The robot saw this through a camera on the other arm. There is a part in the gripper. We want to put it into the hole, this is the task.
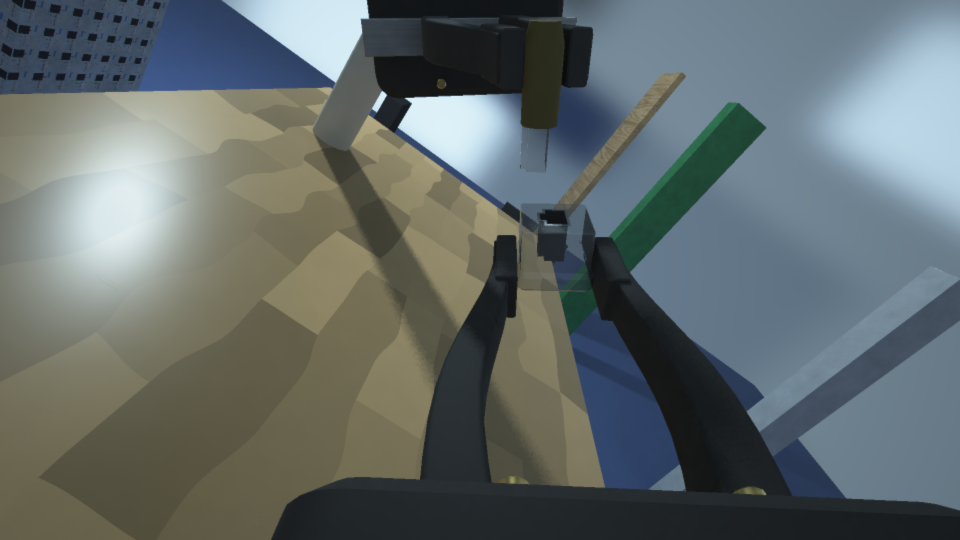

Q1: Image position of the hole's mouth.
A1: [555, 217]
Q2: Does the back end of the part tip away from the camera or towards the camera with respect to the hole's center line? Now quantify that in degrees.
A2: 0°
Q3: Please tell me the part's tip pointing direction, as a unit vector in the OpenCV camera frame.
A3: [0.00, 0.85, 0.52]
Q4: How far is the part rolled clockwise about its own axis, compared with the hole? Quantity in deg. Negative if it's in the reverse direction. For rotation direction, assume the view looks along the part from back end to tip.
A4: +2
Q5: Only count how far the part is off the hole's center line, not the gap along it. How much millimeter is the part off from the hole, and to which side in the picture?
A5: 8.6 mm to the left
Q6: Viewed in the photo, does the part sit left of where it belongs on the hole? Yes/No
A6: Yes
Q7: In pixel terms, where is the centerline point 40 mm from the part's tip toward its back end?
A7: [544, 38]
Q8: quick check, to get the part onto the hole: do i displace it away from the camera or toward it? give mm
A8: toward the camera, 2.5 mm
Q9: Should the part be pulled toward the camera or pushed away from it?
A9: pulled
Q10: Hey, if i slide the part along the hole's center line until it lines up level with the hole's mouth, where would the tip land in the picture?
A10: [532, 212]
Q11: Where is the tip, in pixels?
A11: [535, 167]
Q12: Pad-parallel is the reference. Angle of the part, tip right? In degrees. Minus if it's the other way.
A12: 0
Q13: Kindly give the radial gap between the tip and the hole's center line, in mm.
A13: 9.0 mm
